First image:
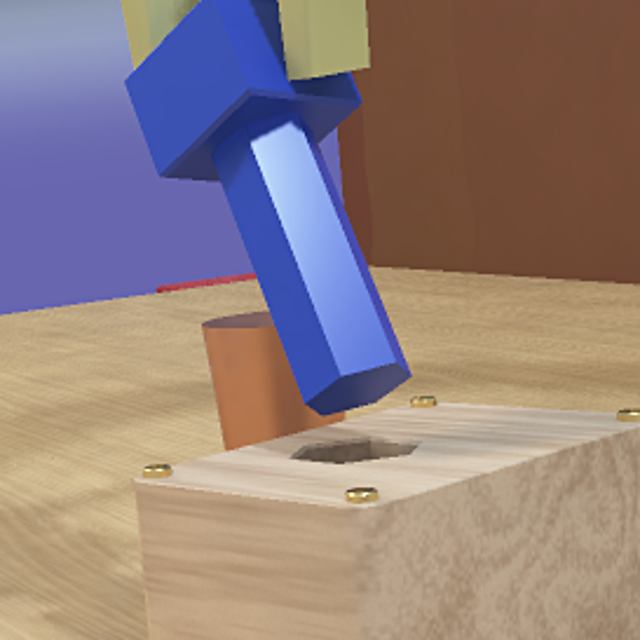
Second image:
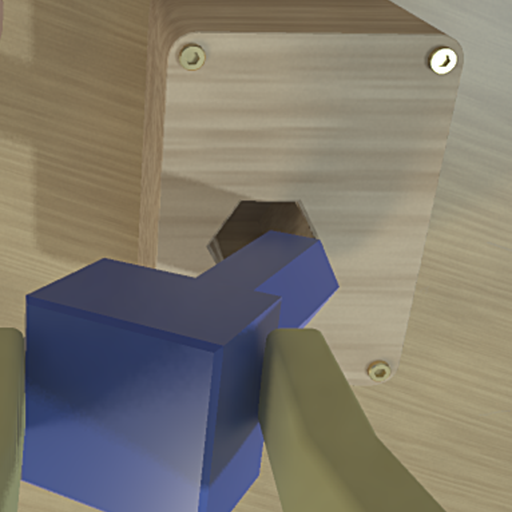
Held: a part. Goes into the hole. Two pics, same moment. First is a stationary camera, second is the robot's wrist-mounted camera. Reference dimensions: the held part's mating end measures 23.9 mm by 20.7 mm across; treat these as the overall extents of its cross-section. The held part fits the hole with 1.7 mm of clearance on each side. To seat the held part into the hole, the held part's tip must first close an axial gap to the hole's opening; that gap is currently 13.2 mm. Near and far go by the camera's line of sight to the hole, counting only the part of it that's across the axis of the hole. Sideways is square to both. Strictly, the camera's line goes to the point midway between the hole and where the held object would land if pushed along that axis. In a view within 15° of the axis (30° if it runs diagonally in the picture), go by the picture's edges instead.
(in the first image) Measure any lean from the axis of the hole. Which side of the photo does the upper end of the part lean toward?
The left.

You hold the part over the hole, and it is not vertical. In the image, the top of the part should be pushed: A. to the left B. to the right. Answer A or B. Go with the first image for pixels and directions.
B

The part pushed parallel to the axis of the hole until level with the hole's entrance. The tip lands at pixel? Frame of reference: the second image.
(278,252)

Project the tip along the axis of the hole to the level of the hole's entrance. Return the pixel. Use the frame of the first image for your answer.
(363,452)

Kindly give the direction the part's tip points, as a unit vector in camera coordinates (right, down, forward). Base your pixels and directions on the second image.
[0.51, -0.25, 0.83]

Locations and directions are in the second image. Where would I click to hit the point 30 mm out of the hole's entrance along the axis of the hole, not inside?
(289,306)

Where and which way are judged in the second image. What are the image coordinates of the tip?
(289,276)

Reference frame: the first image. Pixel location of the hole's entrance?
(355,449)

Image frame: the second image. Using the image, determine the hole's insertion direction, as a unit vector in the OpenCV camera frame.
[0.00, -0.46, 0.89]

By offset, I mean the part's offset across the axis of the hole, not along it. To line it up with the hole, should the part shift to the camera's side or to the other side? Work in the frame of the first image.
the other side

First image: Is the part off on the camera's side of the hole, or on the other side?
the camera's side

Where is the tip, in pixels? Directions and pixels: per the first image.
(358,390)

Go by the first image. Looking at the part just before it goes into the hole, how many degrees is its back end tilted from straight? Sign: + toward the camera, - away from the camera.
-29°

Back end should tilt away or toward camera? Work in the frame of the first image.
toward

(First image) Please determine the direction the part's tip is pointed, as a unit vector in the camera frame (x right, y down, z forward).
[0.28, 0.88, -0.39]

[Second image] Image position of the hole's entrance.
(264,246)

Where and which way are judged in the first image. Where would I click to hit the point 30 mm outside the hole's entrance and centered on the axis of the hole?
(343,308)

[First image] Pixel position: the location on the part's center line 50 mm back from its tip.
(278,186)
